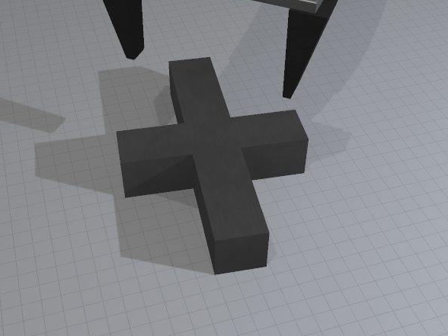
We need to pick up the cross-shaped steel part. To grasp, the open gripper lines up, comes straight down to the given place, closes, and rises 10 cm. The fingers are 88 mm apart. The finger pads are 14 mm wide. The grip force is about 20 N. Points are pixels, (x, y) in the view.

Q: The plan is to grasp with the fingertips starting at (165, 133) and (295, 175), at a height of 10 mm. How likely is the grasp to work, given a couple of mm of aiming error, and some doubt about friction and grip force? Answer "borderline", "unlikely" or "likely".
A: borderline
